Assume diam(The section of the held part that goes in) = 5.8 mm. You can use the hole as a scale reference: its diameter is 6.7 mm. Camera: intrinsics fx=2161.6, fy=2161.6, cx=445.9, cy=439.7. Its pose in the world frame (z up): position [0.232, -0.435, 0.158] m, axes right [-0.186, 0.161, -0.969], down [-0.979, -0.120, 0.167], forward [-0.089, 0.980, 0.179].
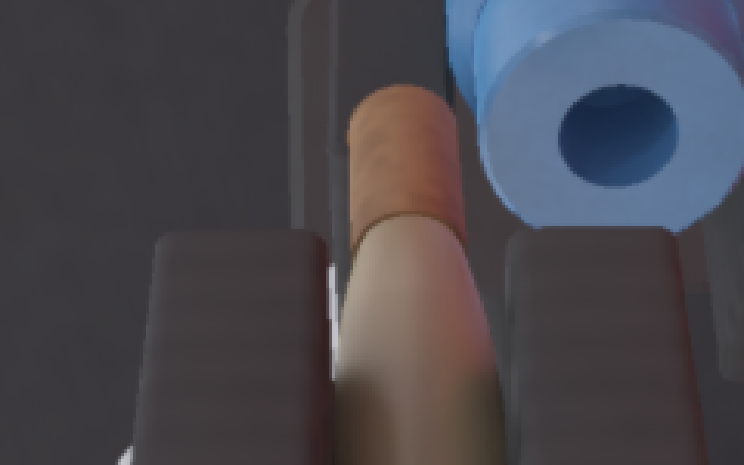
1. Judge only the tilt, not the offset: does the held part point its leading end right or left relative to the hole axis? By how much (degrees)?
left, 1 degree
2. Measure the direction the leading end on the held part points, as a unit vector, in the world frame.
[0.60, 0.80, 0.06]
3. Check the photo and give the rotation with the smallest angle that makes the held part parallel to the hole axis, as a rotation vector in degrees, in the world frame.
[-1, 1, 2]
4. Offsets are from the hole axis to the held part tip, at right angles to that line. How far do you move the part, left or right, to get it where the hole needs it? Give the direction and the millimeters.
12 mm right
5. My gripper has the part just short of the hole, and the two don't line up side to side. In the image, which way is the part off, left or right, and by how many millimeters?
Left, 12 mm
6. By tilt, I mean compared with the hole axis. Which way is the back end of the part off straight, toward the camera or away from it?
Away from the camera, by 2°.
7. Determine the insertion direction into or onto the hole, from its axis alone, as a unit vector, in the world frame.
[0.57, 0.82, 0.05]
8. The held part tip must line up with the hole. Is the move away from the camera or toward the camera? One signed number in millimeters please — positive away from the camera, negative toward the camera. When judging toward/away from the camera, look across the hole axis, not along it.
+2
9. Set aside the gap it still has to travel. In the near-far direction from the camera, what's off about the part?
It's too near the camera.
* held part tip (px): (403,128)
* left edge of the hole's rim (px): (558,141)
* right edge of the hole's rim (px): (678,132)
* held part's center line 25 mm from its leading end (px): (419,435)
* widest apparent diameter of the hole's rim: 121 px
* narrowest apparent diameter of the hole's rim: 102 px
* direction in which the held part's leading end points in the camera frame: [-0.04, -0.67, 0.74]
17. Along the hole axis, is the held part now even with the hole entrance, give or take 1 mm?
yes
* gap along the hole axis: 1 mm
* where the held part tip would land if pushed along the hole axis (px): (402,121)
